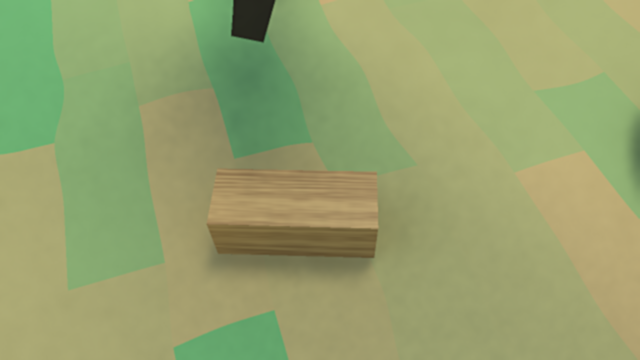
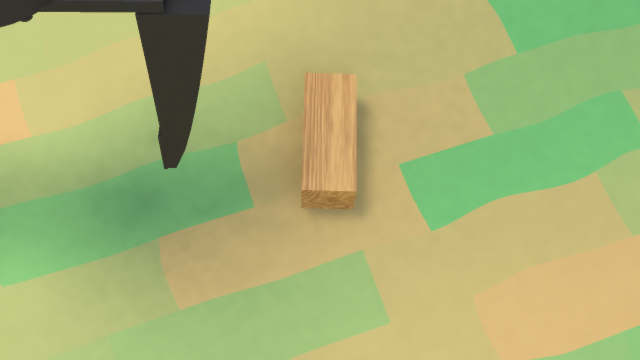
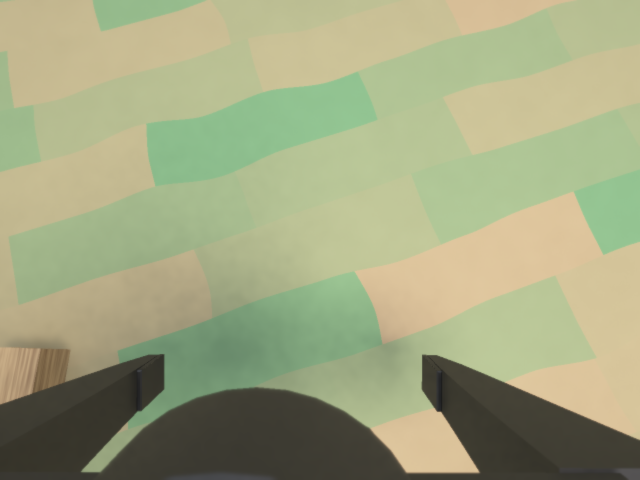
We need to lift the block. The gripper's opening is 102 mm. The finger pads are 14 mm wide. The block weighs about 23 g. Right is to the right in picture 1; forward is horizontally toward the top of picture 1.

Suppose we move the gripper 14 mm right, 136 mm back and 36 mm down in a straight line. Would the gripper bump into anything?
Yes
